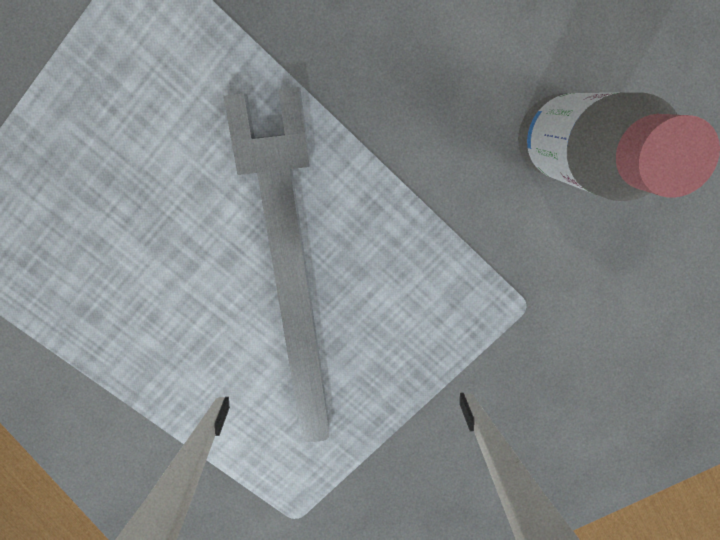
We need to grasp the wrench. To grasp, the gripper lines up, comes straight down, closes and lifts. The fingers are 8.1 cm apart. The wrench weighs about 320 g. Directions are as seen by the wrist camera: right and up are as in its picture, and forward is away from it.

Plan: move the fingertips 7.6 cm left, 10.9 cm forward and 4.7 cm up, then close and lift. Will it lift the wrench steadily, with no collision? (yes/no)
no

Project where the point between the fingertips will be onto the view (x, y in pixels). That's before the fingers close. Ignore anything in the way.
(214, 268)
